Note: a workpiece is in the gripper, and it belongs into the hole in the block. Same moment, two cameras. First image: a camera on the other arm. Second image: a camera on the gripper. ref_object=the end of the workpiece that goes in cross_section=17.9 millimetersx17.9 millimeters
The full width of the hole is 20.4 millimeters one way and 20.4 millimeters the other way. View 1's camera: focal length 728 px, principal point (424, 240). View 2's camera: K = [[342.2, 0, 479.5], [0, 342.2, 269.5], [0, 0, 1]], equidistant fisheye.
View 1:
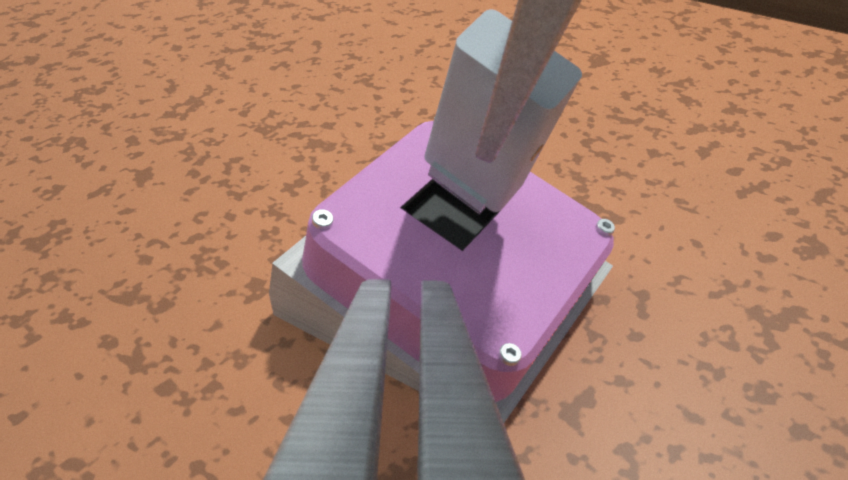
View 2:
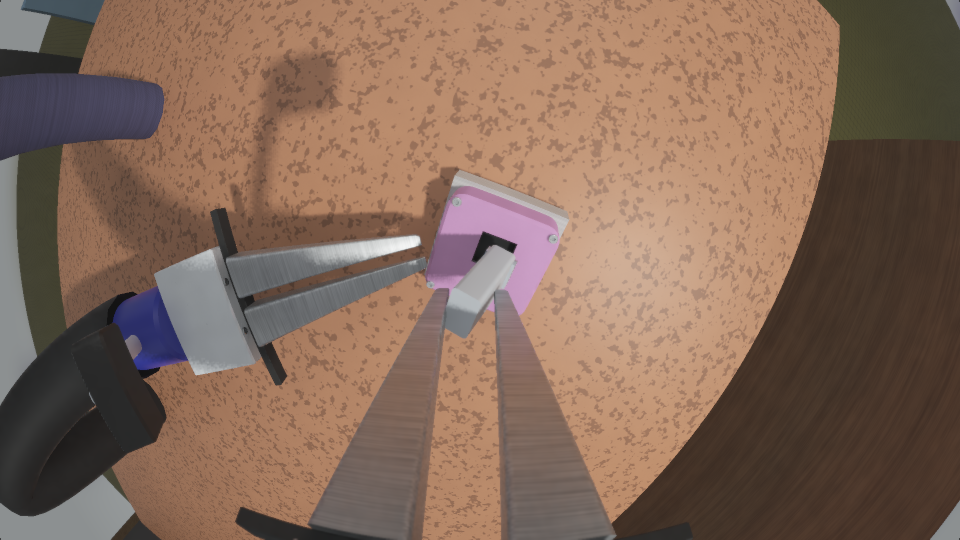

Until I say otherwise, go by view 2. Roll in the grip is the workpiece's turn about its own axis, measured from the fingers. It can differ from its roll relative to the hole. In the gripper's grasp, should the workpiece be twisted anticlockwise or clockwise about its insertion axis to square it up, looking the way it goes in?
Anticlockwise

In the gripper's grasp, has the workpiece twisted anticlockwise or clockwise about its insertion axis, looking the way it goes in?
Clockwise

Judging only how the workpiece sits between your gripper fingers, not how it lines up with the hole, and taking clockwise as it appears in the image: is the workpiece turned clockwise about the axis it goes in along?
Yes

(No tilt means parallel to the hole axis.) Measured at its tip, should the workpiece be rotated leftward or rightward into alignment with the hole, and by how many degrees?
Leftward, 15°

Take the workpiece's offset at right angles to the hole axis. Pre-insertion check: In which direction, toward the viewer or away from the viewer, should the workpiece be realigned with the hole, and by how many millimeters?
Toward the viewer, 1.0 mm

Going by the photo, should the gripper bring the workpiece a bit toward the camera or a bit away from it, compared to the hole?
A bit toward the camera, 1.0 mm.

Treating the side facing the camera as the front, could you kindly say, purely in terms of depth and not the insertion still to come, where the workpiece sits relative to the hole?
Behind it

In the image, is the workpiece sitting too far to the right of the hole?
Yes
